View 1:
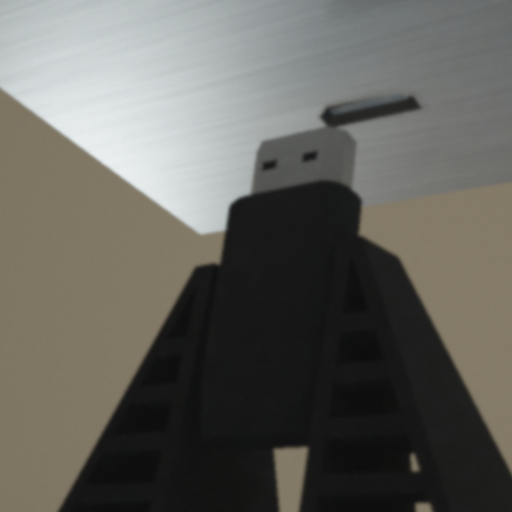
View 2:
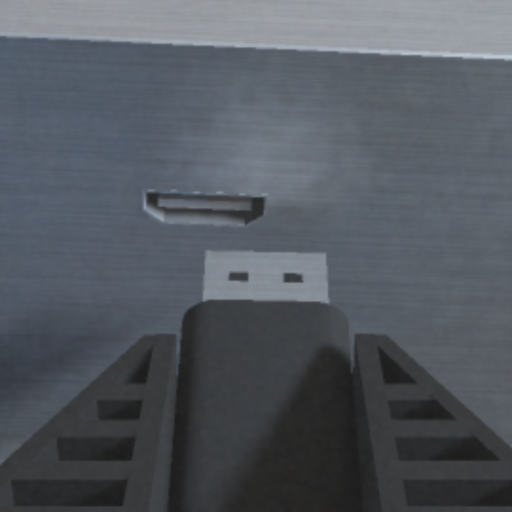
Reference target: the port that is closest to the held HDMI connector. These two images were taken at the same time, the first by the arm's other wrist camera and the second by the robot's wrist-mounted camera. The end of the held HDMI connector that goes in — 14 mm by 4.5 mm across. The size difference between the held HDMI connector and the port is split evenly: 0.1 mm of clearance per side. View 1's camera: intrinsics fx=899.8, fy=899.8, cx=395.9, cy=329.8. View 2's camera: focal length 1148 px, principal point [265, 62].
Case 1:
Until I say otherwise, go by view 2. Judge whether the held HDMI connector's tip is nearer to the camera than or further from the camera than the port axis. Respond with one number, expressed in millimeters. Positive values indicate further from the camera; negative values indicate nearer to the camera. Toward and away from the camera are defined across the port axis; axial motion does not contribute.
3.4
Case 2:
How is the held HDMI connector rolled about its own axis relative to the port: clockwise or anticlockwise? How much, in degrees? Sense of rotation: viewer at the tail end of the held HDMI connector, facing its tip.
anticlockwise, 1°
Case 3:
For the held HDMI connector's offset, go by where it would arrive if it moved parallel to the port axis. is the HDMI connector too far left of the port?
no
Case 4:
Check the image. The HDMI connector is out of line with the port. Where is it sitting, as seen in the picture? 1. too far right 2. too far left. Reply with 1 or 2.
1
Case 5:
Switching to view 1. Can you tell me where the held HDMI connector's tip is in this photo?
[302, 141]
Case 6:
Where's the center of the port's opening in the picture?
[367, 109]
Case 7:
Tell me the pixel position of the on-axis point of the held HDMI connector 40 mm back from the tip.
[265, 436]
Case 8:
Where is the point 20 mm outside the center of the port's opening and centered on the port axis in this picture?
[354, 243]
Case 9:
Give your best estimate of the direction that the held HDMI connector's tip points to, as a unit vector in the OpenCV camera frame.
[0.07, -0.93, 0.36]
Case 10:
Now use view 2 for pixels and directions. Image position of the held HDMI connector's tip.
[265, 264]
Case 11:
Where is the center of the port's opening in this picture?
[204, 209]
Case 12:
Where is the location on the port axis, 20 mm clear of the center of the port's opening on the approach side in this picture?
[196, 338]
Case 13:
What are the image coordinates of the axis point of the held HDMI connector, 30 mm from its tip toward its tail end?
[265, 489]
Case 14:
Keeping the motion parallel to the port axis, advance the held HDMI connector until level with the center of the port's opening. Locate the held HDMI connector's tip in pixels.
[265, 231]
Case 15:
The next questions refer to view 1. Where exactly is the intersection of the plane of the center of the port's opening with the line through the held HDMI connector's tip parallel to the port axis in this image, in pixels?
[306, 106]
